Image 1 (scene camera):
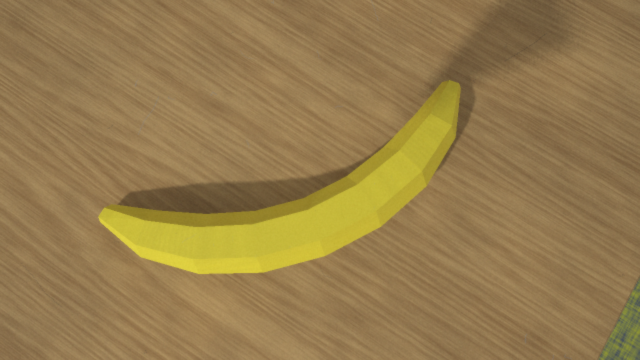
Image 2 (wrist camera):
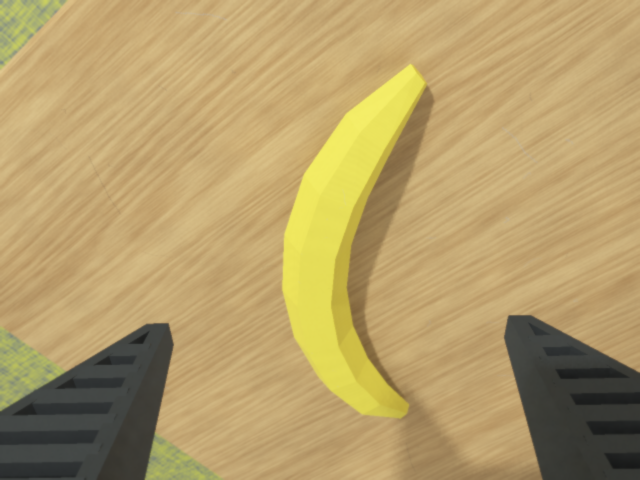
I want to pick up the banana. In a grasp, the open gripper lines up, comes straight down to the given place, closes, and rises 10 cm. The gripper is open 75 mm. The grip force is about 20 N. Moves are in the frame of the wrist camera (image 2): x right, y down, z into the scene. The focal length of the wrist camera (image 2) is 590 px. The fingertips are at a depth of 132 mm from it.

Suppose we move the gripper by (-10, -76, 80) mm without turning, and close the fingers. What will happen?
A finger hits the banana on the way in.

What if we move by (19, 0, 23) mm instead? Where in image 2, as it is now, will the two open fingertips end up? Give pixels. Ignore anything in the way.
(265, 320) and (550, 313)

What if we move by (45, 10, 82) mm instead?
(352, 324) and (560, 320)

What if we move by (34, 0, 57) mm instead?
(320, 305) and (555, 300)
